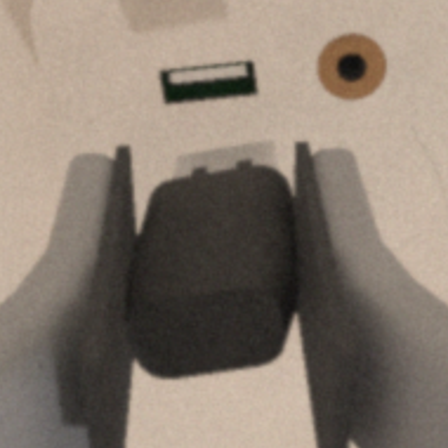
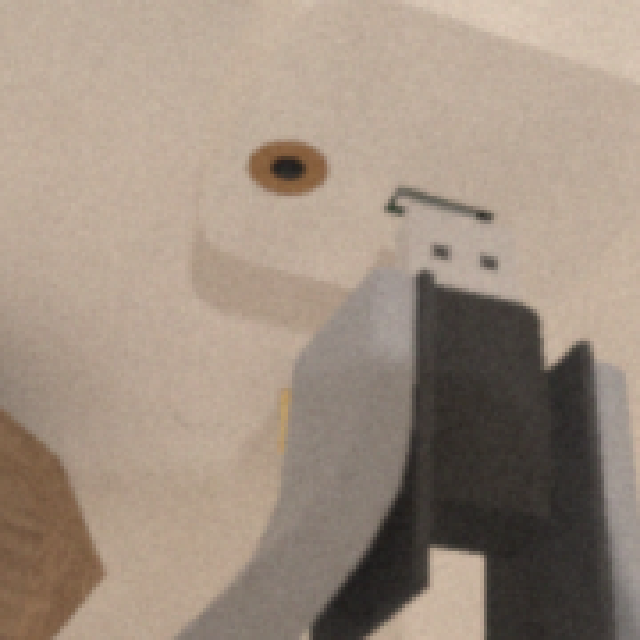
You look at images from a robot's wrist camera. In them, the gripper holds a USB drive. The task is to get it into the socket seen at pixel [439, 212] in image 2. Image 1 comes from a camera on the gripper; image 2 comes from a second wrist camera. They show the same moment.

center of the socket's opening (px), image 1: (208, 82)
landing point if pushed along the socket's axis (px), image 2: (451, 166)
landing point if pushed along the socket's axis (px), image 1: (232, 134)

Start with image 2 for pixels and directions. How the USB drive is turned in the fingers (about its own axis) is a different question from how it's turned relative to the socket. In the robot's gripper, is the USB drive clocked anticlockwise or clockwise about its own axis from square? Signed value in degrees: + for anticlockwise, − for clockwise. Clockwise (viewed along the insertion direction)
11
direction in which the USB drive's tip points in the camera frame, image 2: [-0.03, -0.78, 0.62]
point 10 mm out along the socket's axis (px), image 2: (442, 281)
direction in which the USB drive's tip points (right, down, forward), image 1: [0.00, -0.45, 0.89]
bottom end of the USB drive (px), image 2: (454, 228)

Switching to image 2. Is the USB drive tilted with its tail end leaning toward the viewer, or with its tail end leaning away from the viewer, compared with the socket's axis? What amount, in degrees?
0°

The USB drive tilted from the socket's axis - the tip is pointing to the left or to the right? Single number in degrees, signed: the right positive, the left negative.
0
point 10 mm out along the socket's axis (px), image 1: (202, 111)

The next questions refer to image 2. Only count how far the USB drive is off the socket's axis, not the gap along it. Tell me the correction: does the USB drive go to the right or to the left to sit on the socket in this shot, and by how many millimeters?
To the left, 1.6 millimeters

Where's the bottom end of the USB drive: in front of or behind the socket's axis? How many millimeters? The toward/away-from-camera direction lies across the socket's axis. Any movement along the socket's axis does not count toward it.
in front, 7.5 mm

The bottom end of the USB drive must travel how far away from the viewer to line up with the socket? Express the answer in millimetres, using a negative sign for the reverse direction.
7.5
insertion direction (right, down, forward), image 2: [-0.02, -0.78, 0.62]
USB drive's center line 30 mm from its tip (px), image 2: (467, 475)
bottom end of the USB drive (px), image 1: (228, 163)
